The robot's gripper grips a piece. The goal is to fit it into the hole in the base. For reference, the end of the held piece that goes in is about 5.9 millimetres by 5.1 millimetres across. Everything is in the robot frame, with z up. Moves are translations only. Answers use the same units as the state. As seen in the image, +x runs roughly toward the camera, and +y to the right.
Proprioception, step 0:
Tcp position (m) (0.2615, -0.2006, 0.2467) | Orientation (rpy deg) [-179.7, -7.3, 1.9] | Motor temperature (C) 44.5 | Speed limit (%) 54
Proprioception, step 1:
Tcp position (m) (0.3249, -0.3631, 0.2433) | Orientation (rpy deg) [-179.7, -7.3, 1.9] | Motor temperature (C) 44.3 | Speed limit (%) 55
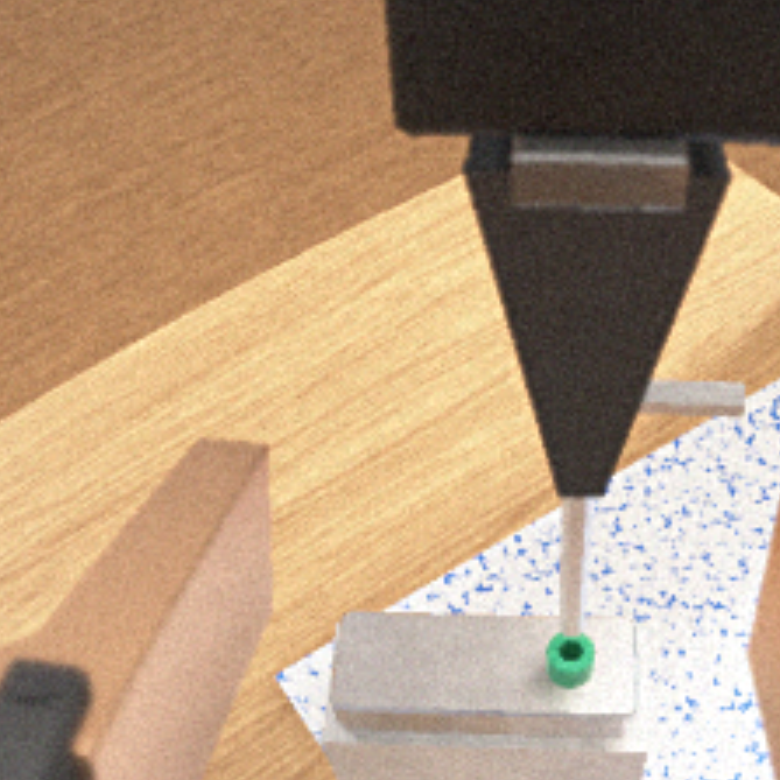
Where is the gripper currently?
(0.3249, -0.3631, 0.2433)
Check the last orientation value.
[-179.7, -7.3, 1.9]
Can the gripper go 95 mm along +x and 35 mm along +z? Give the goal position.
(0.4199, -0.3631, 0.2783)
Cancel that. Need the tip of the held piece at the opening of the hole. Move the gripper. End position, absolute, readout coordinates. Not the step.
(0.3249, -0.3630, 0.2325)
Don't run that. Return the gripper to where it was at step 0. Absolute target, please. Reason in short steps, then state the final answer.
Now at (0.3249, -0.3631, 0.2433)
Move by (-0.0634, 0.1625, 0.0034)
x: 0.3249 - 0.0634 = 0.2615
y: -0.3631 + 0.1625 = -0.2006
z: 0.2433 + 0.0034 = 0.2467
Answer: (0.2615, -0.2006, 0.2467)
